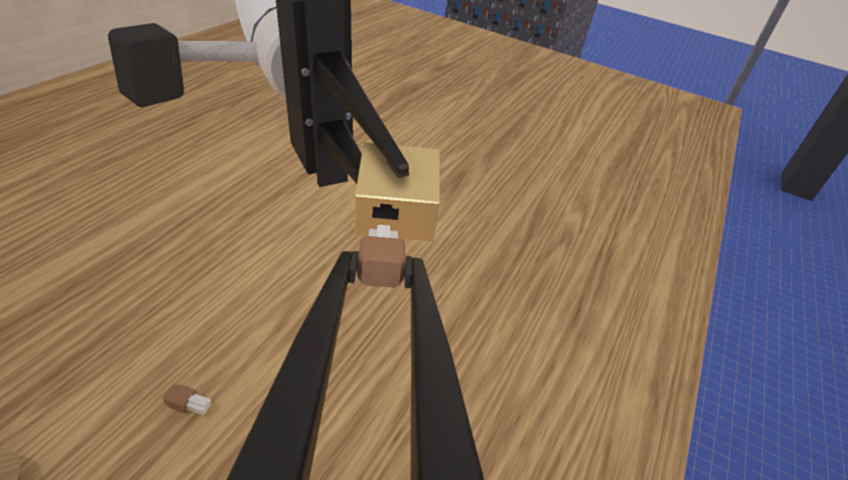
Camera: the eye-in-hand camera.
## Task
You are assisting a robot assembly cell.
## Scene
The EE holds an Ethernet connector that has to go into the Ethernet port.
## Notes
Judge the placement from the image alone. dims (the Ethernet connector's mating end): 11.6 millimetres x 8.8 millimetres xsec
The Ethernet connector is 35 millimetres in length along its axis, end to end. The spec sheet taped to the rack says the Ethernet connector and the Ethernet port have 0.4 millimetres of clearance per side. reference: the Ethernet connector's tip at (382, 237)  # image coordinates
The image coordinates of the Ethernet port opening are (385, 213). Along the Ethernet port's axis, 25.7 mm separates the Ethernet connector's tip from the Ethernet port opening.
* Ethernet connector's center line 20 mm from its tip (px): (381, 256)
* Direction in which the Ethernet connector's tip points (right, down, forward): [-0.05, -0.38, 0.92]

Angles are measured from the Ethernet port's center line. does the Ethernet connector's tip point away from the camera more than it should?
yes

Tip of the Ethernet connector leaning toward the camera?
No

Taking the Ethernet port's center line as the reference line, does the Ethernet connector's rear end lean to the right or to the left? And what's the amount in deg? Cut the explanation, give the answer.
1° right

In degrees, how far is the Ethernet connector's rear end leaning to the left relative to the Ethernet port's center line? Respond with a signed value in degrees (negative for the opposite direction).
-1

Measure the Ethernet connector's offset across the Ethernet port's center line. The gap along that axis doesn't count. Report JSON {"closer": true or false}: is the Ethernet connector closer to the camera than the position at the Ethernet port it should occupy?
{"closer": true}

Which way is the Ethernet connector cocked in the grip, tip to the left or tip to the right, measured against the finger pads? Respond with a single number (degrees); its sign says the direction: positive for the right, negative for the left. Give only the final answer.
-1
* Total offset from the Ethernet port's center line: 9.9 mm
